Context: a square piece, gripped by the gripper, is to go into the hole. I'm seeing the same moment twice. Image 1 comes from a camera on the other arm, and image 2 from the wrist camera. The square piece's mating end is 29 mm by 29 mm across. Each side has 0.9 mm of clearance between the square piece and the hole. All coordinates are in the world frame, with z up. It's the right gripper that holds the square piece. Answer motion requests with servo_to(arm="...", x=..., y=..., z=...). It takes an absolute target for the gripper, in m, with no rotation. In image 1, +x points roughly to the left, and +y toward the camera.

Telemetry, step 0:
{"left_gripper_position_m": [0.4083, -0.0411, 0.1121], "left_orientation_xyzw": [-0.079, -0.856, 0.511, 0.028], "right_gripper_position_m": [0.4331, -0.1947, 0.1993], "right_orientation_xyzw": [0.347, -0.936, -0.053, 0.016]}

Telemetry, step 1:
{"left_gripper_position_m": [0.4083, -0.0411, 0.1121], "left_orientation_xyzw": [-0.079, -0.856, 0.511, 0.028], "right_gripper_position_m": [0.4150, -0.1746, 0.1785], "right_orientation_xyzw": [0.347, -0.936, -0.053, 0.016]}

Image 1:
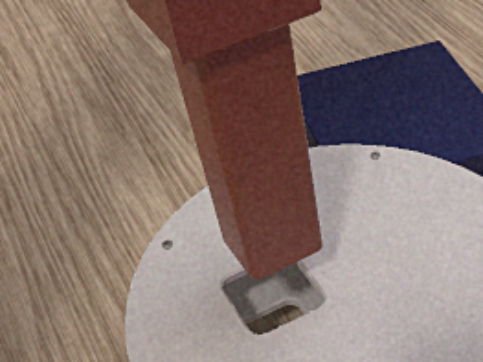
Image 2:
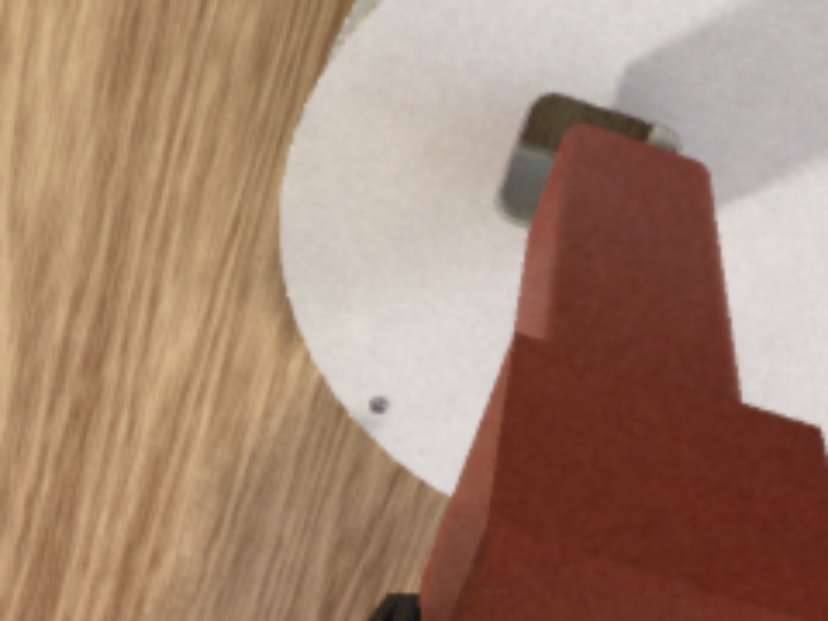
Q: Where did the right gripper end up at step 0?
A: [0.4331, -0.1947, 0.1993]
